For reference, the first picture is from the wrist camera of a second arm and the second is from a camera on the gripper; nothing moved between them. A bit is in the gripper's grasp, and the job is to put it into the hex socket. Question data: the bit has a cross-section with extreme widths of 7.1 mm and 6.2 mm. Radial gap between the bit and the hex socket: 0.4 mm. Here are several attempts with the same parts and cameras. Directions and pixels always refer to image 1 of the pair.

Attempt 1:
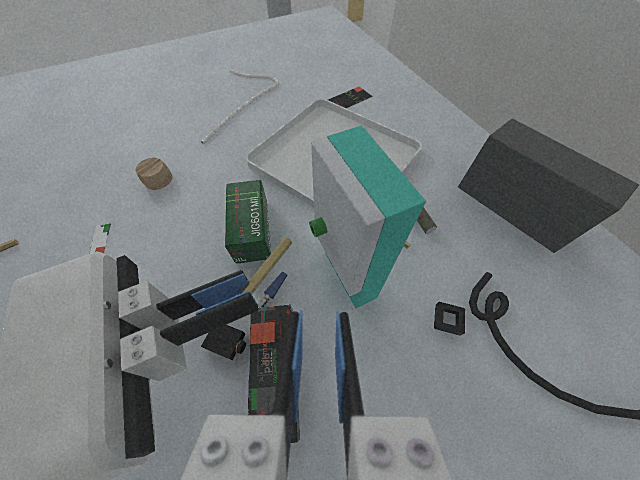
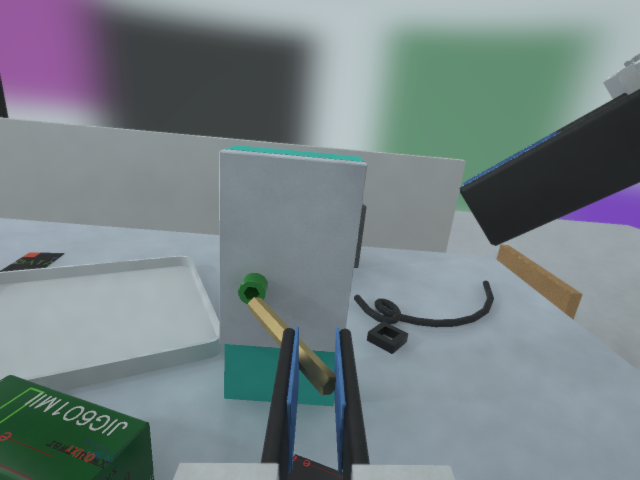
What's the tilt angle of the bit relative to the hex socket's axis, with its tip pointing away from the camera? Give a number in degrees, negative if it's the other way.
+20
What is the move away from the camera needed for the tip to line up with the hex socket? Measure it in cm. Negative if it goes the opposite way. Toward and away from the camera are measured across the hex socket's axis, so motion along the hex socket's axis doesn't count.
+0.81
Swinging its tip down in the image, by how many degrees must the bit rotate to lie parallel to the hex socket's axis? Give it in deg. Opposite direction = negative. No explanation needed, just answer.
+27
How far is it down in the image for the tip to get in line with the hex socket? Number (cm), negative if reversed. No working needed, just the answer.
-0.08
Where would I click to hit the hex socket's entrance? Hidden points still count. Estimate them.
[312, 229]
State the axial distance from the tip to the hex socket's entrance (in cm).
2.09

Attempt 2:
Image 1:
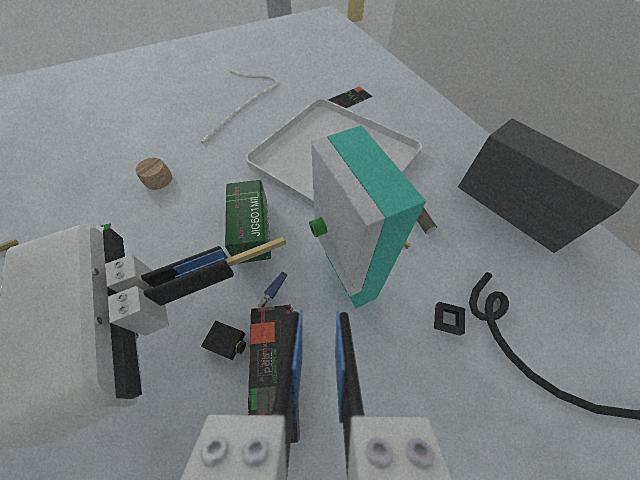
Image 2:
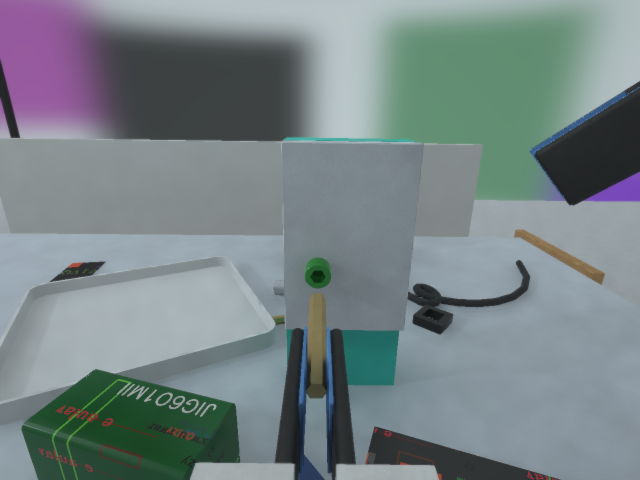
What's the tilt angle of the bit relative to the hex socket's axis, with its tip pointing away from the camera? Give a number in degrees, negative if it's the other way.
0
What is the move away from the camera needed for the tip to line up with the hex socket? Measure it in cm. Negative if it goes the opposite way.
0.00
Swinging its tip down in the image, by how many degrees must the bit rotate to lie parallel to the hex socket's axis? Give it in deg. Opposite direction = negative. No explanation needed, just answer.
0
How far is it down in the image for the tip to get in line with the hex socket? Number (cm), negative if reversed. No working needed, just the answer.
0.00
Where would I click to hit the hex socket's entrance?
[312, 229]
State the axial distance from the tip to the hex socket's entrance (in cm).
2.29

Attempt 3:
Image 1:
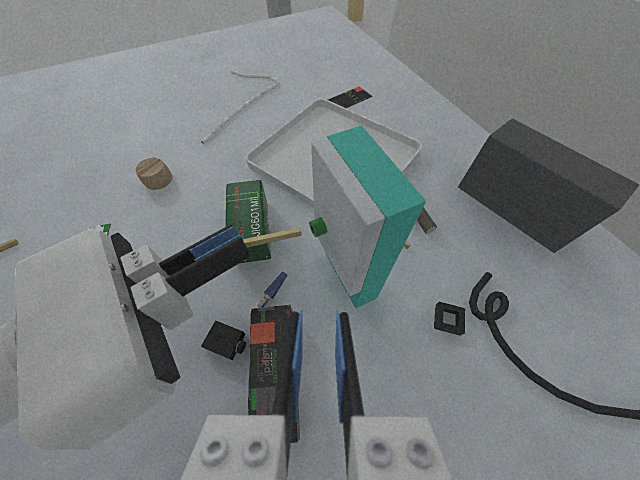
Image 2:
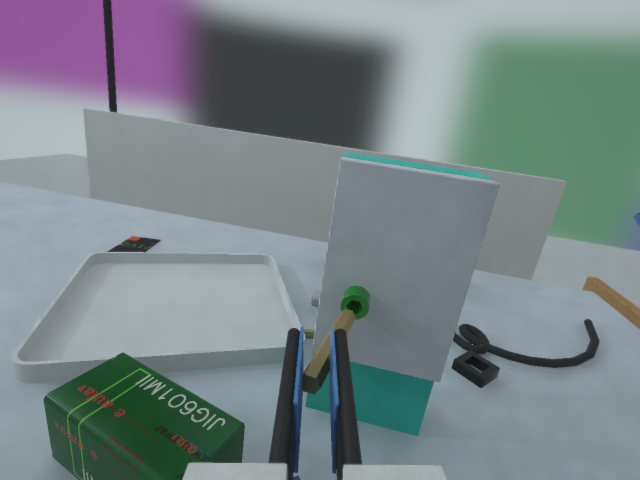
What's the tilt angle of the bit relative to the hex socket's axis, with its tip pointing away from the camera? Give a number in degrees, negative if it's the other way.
+3
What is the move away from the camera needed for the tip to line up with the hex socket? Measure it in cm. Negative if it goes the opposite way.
-0.10
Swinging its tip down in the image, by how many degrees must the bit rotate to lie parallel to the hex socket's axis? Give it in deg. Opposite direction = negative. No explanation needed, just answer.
-9
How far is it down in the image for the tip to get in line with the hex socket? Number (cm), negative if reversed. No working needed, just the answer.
+0.18
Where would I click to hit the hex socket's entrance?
[312, 229]
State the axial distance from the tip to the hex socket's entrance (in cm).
0.92

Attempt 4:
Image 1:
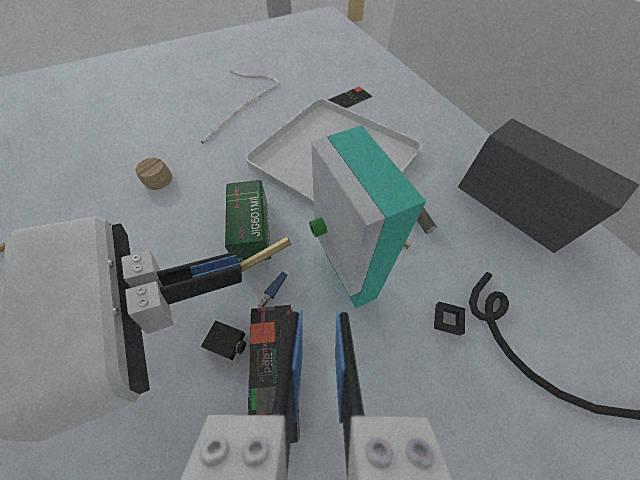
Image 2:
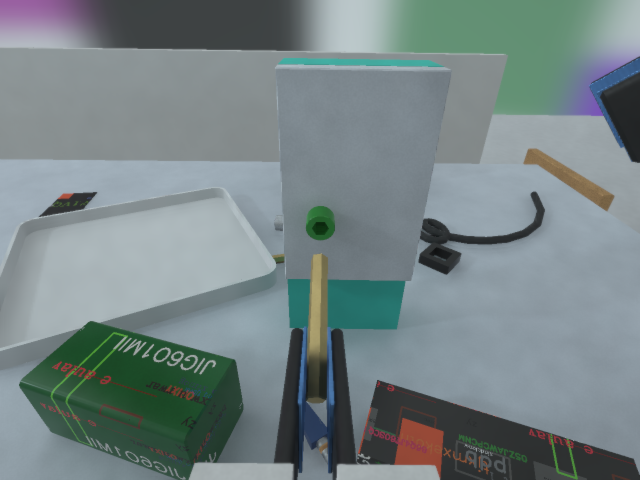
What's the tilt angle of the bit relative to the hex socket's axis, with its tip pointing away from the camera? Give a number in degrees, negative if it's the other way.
-14
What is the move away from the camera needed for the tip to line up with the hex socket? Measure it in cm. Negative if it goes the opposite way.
-0.25
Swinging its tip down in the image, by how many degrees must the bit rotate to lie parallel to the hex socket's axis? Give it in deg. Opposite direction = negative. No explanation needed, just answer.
+8
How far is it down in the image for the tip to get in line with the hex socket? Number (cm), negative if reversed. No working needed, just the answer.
-0.13
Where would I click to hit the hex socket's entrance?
[312, 229]
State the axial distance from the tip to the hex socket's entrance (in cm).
1.94
